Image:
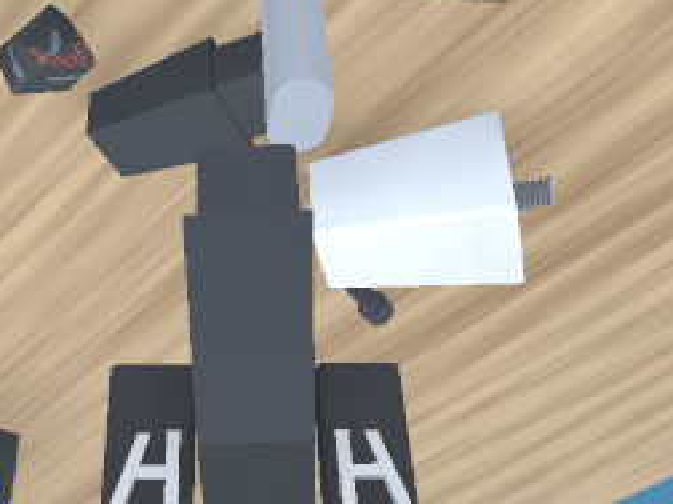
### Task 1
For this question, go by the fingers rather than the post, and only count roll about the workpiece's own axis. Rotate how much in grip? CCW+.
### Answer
-3.1°
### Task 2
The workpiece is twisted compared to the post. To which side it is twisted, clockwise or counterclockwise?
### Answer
Counterclockwise
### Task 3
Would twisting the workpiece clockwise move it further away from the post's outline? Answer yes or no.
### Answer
No
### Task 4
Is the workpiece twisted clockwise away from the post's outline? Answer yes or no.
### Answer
No
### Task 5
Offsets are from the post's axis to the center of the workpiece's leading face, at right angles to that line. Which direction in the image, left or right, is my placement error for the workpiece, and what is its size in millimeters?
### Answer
Left, 8.7 mm
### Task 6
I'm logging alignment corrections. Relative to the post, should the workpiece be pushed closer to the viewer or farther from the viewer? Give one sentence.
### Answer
It should be pushed farther from the viewer.
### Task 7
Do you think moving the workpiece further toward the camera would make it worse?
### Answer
Yes
